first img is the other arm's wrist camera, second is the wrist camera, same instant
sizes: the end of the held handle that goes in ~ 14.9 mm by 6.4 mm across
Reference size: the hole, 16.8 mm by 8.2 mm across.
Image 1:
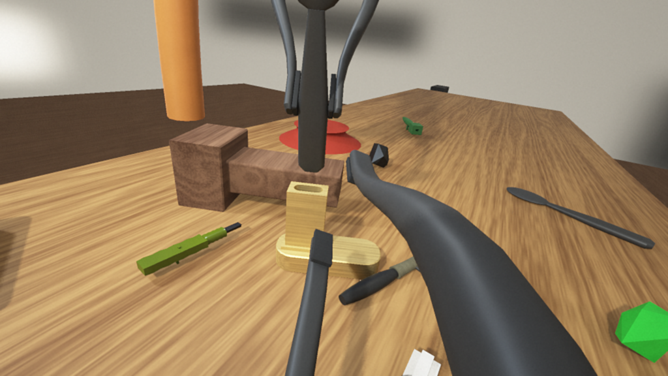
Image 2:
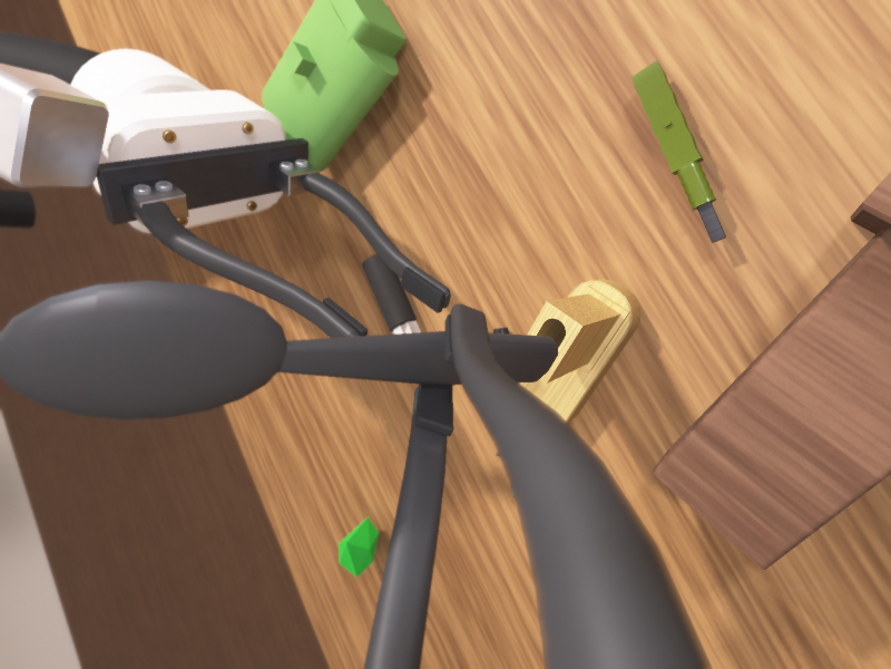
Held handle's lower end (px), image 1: [311, 170]
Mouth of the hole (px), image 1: [308, 188]
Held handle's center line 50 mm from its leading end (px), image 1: [314, 85]
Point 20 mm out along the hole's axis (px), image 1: [310, 155]
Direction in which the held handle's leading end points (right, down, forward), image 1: [-0.08, 0.74, 0.67]
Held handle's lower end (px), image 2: [548, 359]
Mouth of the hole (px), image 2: [546, 342]
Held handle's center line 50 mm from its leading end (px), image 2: [412, 358]
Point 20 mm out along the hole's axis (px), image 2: [515, 353]
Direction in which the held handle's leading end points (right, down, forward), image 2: [0.76, 0.04, 0.65]
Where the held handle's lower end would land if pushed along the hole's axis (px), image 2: [561, 354]
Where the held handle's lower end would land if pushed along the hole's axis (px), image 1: [310, 184]

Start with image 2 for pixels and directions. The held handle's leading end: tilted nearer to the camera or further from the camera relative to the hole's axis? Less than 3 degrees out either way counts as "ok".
Nearer

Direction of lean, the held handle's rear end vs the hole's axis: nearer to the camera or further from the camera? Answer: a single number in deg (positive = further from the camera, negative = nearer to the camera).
9

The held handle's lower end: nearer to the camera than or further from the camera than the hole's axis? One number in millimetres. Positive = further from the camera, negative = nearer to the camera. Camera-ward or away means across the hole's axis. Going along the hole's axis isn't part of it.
-3.2

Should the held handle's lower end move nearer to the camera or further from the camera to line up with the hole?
Further
